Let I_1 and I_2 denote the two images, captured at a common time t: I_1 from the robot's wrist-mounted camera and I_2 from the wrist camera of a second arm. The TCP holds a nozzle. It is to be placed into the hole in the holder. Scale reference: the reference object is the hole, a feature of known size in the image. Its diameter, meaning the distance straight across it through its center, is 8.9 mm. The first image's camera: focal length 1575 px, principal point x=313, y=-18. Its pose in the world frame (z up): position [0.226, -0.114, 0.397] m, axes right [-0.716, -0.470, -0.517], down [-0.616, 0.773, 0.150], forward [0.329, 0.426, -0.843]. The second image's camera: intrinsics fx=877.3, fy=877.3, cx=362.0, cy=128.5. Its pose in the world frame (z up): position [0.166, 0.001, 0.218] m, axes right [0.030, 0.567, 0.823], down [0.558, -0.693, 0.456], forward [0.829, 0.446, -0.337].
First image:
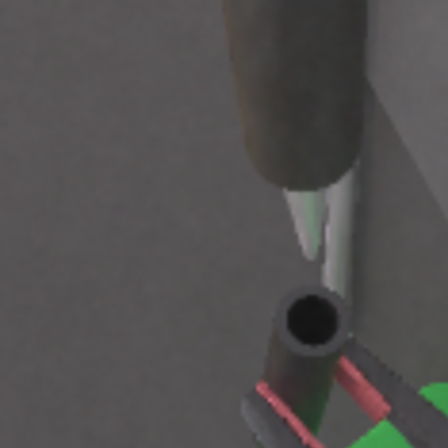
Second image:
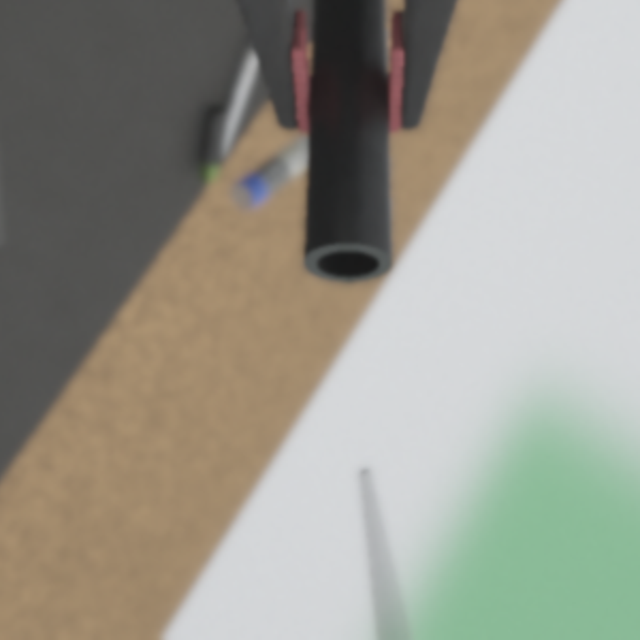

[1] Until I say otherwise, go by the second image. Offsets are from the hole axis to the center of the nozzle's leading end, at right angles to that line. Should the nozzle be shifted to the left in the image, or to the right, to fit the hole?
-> It should be shifted to the left.
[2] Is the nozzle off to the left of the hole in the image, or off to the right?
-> It's off to the right.
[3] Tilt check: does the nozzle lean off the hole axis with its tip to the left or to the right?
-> Left
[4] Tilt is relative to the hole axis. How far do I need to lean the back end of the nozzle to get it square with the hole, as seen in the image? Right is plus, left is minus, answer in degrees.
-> -10°
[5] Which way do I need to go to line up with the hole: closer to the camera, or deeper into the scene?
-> Closer to the camera.
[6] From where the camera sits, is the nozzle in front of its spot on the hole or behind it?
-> behind
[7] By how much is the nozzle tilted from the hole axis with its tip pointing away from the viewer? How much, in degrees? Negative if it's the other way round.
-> +2
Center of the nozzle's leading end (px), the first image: x=310, y=255
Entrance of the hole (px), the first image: x=312, y=320
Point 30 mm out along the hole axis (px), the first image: x=331, y=246
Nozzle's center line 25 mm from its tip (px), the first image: x=307, y=205
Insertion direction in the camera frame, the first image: [-0.09, 0.55, 0.83]
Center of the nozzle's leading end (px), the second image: x=364, y=470
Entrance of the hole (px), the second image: x=348, y=264
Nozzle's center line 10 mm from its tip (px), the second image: x=380, y=557
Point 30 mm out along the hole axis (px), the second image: x=346, y=492
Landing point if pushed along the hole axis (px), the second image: x=363, y=270
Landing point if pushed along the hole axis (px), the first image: x=295, y=320
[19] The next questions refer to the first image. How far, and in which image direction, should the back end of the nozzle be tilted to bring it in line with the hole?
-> 4° to the right
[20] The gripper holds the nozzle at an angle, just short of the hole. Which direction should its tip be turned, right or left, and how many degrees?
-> Left, 4 degrees
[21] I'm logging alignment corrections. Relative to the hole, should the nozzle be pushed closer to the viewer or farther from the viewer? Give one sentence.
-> It should be pushed farther from the viewer.
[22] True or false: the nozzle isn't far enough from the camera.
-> True
